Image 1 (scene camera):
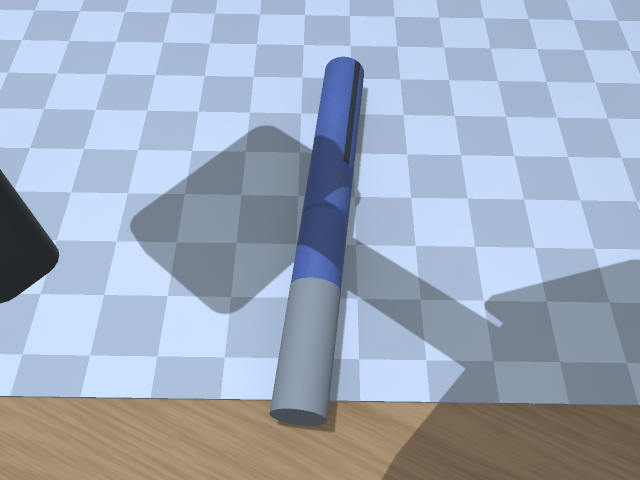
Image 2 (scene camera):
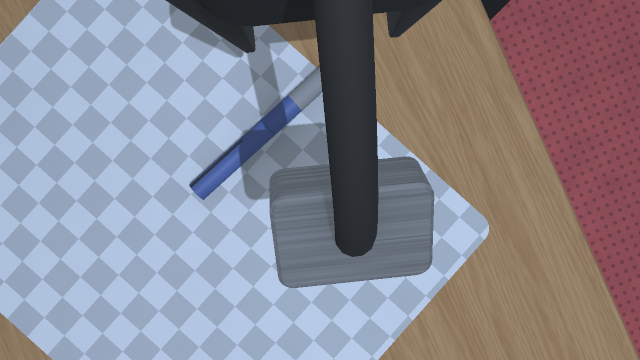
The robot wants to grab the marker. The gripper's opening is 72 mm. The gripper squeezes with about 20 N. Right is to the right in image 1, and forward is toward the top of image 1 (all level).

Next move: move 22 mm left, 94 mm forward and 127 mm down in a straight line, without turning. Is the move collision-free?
No.
